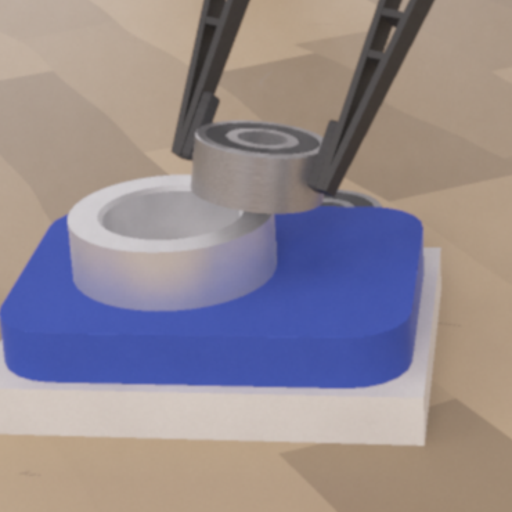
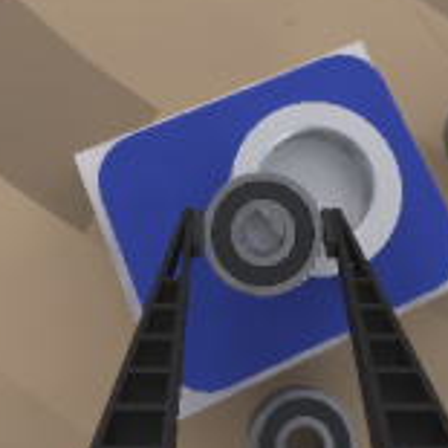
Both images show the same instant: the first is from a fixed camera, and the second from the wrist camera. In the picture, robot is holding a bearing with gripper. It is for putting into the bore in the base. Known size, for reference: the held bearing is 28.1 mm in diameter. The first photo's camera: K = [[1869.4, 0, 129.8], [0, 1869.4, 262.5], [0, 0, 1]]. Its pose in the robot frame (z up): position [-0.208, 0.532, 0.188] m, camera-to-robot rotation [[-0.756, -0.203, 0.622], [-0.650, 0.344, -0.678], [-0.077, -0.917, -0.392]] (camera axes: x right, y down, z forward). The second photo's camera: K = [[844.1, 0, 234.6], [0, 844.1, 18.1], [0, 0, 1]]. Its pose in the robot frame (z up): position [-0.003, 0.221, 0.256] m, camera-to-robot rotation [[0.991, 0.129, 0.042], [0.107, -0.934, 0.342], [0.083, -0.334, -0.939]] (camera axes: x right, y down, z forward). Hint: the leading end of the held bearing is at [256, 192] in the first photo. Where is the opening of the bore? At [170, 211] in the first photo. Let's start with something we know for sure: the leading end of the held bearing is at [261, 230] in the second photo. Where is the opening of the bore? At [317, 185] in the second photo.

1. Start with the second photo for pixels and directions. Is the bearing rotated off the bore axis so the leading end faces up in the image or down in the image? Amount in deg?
8° up
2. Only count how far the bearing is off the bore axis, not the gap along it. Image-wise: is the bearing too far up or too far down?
Too far down
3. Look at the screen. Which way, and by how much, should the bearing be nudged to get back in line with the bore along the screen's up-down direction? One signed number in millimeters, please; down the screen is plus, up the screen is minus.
-11 mm
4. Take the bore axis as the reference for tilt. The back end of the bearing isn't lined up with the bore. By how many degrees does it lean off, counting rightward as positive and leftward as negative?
-5°
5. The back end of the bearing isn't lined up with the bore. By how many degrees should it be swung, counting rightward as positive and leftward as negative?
+5°
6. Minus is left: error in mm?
-15 mm
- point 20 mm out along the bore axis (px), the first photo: [163, 121]
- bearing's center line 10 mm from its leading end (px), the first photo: [261, 147]
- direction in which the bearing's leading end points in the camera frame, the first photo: [-0.08, 0.94, 0.33]
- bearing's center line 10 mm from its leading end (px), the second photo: [262, 232]
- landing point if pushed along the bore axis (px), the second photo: [260, 231]
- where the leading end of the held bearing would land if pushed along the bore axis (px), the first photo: [257, 203]
